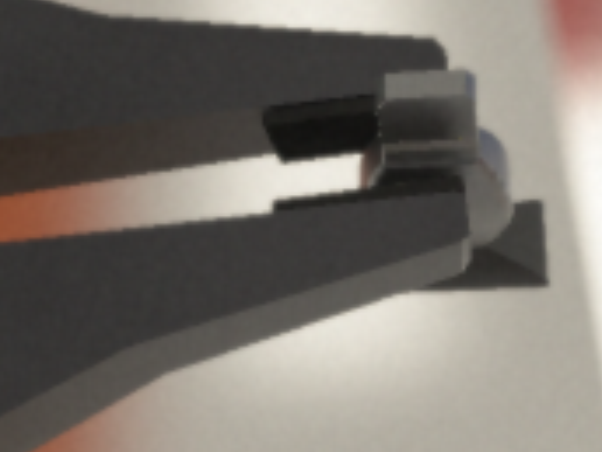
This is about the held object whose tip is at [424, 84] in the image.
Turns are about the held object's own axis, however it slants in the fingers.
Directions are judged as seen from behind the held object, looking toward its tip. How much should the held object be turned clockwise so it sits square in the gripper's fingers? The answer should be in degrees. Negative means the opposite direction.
4.7
